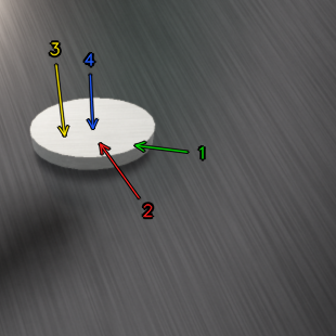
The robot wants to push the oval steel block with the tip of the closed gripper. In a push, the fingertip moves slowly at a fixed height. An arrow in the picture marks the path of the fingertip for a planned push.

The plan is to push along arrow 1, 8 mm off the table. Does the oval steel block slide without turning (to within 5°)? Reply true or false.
true
